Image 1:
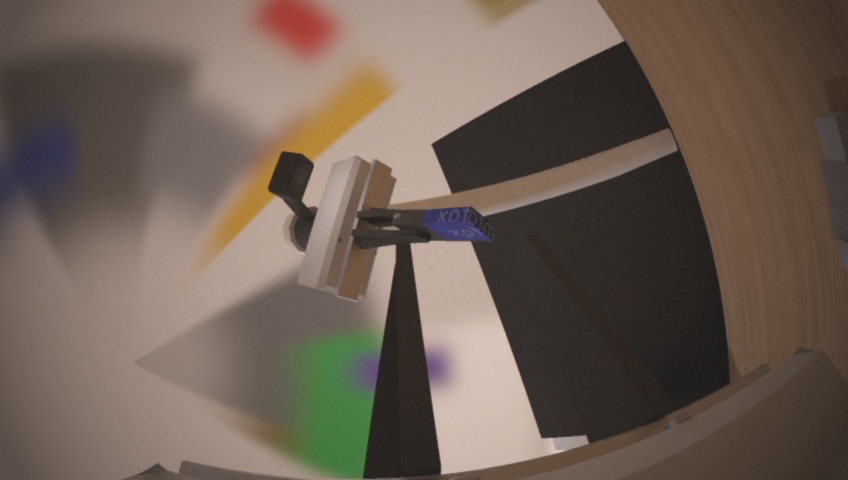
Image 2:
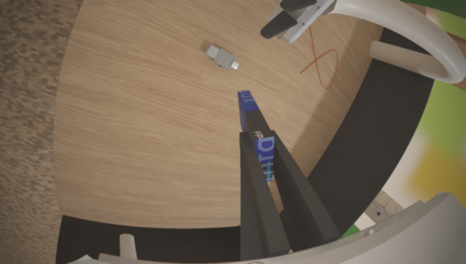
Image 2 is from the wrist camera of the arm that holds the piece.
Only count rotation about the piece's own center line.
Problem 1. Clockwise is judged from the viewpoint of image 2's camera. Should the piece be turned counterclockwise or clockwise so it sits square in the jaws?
Clockwise
